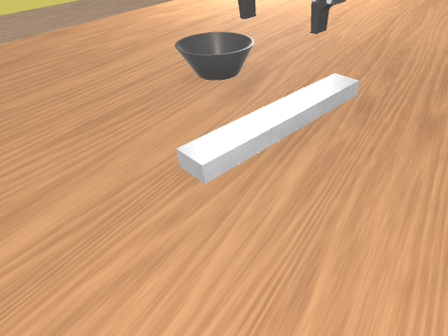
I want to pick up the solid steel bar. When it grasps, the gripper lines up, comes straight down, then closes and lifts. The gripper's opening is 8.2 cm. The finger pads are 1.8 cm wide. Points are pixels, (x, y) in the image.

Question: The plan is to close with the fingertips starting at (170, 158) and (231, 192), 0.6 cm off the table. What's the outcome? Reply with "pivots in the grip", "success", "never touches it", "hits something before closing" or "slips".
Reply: pivots in the grip
